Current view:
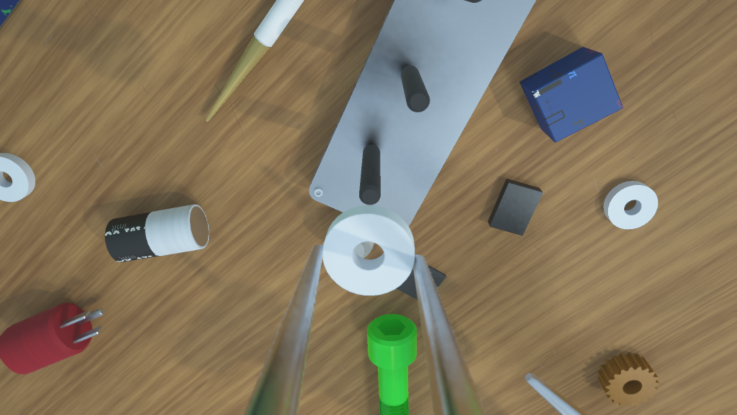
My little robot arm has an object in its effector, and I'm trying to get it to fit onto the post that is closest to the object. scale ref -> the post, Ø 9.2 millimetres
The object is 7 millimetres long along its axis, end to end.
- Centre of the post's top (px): (369, 196)
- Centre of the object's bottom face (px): (369, 245)
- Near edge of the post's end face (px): (370, 189)
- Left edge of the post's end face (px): (362, 196)
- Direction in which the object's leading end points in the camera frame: [0.06, -0.39, 0.92]
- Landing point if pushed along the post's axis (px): (371, 178)
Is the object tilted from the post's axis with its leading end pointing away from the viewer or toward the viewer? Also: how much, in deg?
Away, 1 degree
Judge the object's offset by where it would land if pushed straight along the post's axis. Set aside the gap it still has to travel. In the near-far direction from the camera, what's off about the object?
It's too near the camera.
